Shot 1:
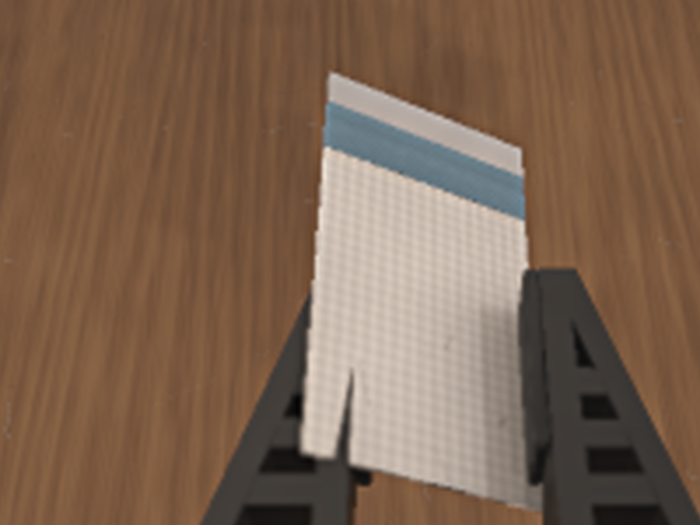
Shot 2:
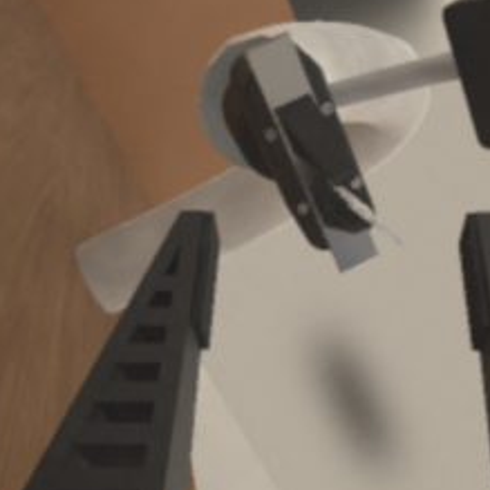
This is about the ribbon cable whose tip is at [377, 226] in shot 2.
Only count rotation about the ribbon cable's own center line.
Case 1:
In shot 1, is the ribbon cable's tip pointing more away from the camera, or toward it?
away
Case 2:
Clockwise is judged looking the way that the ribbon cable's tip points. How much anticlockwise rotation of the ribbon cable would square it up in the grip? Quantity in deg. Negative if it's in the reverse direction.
+28.1
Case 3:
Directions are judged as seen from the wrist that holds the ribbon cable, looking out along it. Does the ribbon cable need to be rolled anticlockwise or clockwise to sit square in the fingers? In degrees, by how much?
anticlockwise, 28.1 deg
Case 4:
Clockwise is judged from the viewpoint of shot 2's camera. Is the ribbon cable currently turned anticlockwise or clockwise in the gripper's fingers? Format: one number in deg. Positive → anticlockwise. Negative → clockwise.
+28.1
